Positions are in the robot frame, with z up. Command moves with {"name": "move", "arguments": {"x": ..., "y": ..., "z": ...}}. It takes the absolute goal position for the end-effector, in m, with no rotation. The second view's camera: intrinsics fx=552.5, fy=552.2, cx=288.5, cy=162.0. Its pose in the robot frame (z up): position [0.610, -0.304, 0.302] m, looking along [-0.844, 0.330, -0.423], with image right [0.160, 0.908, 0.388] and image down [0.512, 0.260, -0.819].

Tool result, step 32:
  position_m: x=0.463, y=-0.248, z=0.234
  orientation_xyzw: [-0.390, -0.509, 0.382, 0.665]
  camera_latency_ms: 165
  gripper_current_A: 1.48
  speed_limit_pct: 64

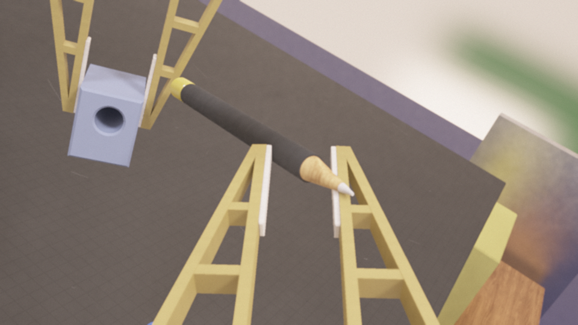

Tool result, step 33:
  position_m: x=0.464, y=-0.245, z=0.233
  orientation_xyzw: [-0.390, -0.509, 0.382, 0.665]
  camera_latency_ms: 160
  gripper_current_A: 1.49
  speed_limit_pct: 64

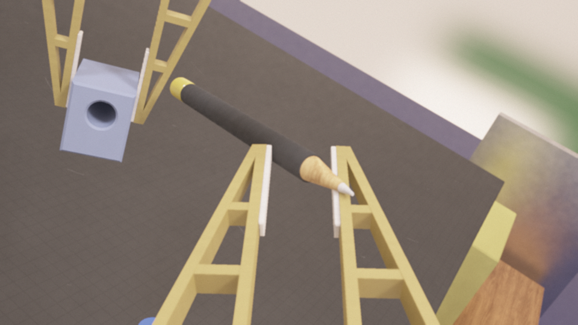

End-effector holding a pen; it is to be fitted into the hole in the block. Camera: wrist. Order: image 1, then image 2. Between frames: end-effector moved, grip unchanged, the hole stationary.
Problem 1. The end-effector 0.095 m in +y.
{"name": "move", "arguments": {"x": 0.464, "y": -0.150, "z": 0.233}}

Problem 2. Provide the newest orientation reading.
[-0.390, -0.509, 0.382, 0.665]
